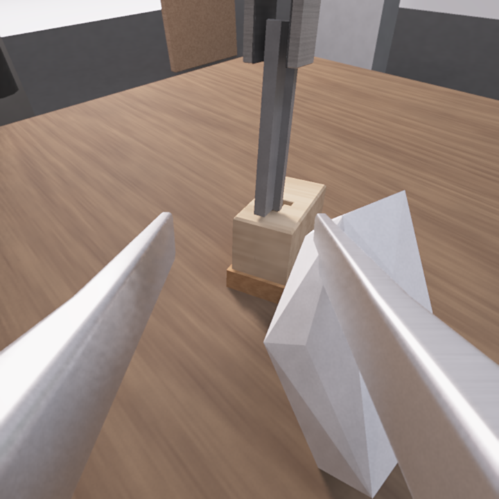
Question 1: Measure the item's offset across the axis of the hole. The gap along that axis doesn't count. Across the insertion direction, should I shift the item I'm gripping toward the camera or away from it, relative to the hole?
I should shift it away from the camera.
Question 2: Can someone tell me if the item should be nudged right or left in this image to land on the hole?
It should be nudged right.
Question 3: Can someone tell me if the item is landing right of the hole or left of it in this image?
It's landing left of it.
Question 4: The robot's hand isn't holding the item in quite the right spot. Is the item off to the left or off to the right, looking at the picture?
It's off to the left.
